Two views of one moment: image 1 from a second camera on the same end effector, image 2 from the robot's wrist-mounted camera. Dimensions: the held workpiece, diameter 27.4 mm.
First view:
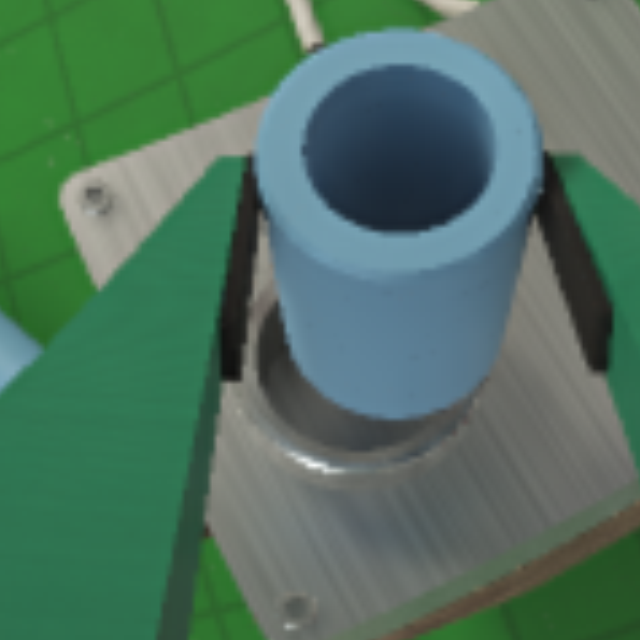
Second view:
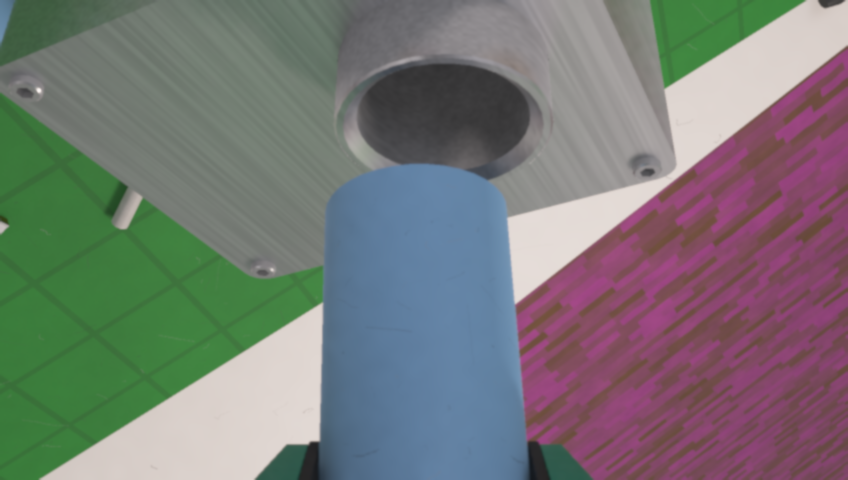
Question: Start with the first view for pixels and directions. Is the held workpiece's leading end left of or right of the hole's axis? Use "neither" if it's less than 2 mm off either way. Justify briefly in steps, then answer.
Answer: Tip at (395,316), hole at (358,351)
Gap along the axis ≈ 16.1 mm
Pushed straight in, it lands at (390,351)
Its miss has a component of 31.4 px right
Scale that way ≈ 7.46 px/mm
Offset = 31.4 / 7.46 = 4.2 mm
So: right
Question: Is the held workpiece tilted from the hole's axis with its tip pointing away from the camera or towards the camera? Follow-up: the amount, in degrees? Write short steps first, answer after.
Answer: If it were straight, the held workpiece would be seen about 18° from end-on
It's seen about 20° from end-on
Its back end leans 20 - 18 = 2° away from the camera, so its tip points towards the camera
So: 2 degrees towards
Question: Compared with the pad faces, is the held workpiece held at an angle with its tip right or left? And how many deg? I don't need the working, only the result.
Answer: 2 degrees right
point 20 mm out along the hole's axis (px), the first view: (362,305)
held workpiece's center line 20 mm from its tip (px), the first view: (397,258)
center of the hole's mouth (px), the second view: (443,130)
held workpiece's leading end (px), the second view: (416,215)
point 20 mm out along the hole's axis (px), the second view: (444,237)
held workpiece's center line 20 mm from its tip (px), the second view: (419,336)
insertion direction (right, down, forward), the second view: [0.00, -0.86, 0.52]
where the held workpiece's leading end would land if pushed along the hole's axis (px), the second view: (416,130)
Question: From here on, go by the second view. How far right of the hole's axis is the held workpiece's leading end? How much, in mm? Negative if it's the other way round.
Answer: -4.2
